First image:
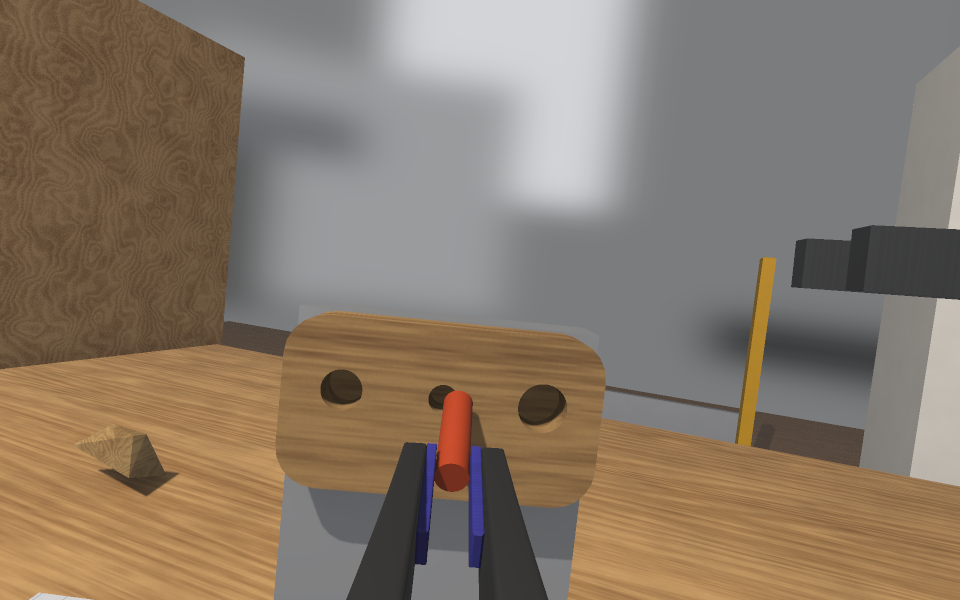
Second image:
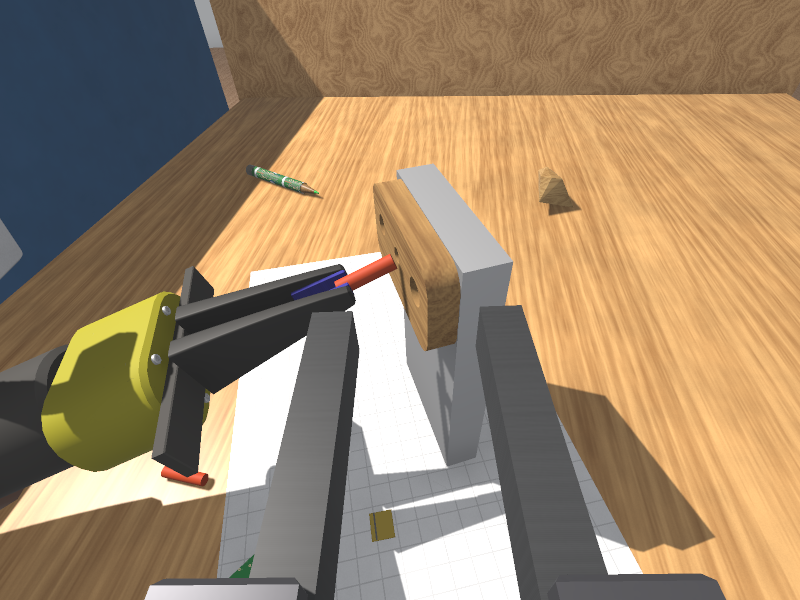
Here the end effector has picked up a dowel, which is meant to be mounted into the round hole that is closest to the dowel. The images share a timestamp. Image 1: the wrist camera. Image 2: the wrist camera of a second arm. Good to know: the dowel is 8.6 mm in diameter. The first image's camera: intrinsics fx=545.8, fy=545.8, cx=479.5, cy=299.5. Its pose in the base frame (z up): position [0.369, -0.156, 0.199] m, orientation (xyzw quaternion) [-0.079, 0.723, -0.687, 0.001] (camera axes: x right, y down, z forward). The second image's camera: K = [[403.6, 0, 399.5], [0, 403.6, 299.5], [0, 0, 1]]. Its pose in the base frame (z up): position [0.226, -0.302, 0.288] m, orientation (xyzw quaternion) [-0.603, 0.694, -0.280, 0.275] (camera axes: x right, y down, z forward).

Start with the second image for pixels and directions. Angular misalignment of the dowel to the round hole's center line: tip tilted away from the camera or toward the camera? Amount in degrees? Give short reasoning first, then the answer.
If it were straight, the dowel would be seen about 80° from end-on
It's seen about 93° from end-on
Its rear end leans 93 - 80 = 13° away from the camera, so its tip points toward the camera
So: 13 degrees toward
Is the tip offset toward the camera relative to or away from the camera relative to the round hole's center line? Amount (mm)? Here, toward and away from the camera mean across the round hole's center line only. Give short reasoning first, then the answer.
The second image: tip at [393, 261], round hole at [396, 255]
The first image: tip at [458, 403], round hole at [443, 399]
Let g be the gap along the axis, d the offset away from the second image's camera, and s the offset downward in the second image
s ≈ 2.8 mm
In the second image it looks 2.2 mm out along the axis: 0.98 g + 0.19 d = 2.2
In the first image it looks 4.6 mm across the axis (right is positive): -0.8 d + 0.6 s = 4.6
Solving: g = 3.0 mm, d = -3.6 mm
So: 3.6 mm toward
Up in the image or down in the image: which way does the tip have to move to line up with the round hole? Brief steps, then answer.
Tip at [393, 261], round hole at [396, 255]
Gap along the axis ≈ 2.9 mm
Pushed straight in, it lands at [399, 260]
Its miss has a component of 5.4 px down in the image
Scale that way ≈ 1.93 px/mm
Offset = 5.4 / 1.93 = 2.8 mm
So: up
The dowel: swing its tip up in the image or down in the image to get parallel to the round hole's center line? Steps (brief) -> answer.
Tip at [393, 261]
20 mm back along its center line: [359, 278]
If it were straight, that would be at [355, 269]
The difference has a component of 9.6 px down in the image
At about 1.96 px/mm, that's 9.6 / 1.96 = 4.9 mm
Its rear end leans asin(4.9 / 20) = 14° that way, so its tip points up in the image
So: down
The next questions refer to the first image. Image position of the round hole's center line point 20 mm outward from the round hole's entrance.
[441, 417]
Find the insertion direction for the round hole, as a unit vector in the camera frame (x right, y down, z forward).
[-0.05, -0.06, 1.00]
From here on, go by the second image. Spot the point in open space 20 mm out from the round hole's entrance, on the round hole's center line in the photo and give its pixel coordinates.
[359, 263]
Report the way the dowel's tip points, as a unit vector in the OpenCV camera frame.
[0.90, -0.44, -0.08]
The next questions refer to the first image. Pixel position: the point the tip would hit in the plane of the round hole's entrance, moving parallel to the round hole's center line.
[458, 400]
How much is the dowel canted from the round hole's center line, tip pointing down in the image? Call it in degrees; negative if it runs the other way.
-19
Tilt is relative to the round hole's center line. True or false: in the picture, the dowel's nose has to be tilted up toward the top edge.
False
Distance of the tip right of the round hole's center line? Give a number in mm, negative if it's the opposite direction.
4.5
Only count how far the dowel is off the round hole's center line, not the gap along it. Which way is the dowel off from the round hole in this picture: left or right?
right
